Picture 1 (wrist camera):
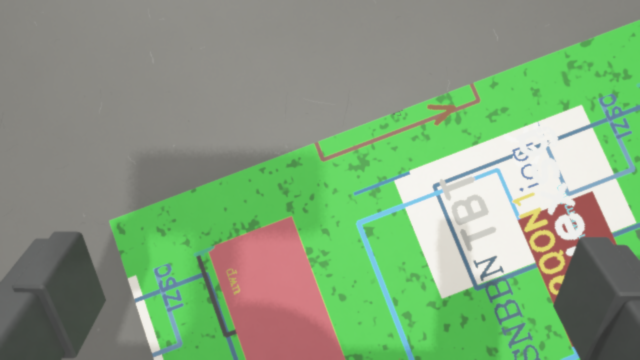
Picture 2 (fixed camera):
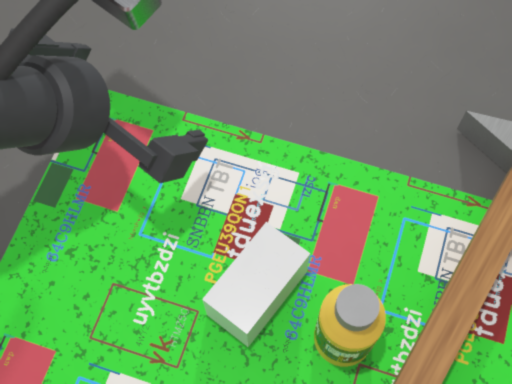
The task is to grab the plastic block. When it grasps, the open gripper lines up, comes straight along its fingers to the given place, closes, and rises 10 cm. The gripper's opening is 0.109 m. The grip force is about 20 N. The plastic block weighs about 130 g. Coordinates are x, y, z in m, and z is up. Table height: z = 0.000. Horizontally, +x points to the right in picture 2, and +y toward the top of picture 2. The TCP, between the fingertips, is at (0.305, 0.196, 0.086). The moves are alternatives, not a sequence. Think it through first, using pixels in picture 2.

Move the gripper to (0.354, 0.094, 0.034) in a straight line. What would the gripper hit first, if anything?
Path of the gripper's tip: (137, 100) to (205, 252)
Height above the table: 0.086 m to 0.034 m
After 0.082 m, a finger hits the plastic block at (235, 259).
Answer: The plastic block

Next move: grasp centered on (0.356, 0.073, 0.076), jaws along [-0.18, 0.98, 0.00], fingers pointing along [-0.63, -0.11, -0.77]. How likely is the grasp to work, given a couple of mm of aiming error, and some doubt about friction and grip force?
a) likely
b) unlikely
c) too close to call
Open fingertips: (191, 190) and (214, 339)
Their height above the table: 0.076 m
Way in: clear.
Between the pads: nothing. They close 0.038 m to the side of it.
Answer: b

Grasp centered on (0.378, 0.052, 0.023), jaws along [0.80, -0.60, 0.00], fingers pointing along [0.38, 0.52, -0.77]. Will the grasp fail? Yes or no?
Open fingertips: (179, 269) and (296, 355)
Their height above the table: 0.023 m
Way in: clear.
The fingers overlap it by 0.025 m from their tips.
Width at the pads: 0.040 m
Once gripped, the pads press on it head-on.
Weight: about 130 g
Center of mass: (257, 284)
The pads can hold that.
Answer: No

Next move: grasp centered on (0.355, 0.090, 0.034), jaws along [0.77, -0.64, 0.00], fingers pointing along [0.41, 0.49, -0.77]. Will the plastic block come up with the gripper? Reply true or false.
Open fingertips: (153, 215) and (262, 303)
Their height above the table: 0.034 m
Way in: a finger hits the plastic block at (242, 325).
Answer: false

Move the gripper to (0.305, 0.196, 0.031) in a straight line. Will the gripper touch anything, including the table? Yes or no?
Path of the gripper's tip: (137, 100) to (148, 135)
Height above the table: 0.086 m to 0.031 m
Nothing is in the way.
Answer: No

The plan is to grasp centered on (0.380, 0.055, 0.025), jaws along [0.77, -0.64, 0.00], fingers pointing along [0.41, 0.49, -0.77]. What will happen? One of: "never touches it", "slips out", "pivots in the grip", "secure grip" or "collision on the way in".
Open fingertips: (184, 262) and (296, 353)
Their height above the table: 0.025 m
Way in: clear.
The fingers overlap it by 0.026 m from their tips.
Width at the pads: 0.041 m
Once gripped, the pads press on it head-on.
Weight: about 130 g
Center of mass: (257, 284)
The pads can hold that.
Answer: secure grip

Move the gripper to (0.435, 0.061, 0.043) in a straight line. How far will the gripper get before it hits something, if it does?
Path of the gripper's tip: (137, 100) to (315, 291)
Height above the table: 0.086 m to 0.043 m
After 0.135 m, a finger hits the bottle at (336, 299).
Answer: About 0.135 m
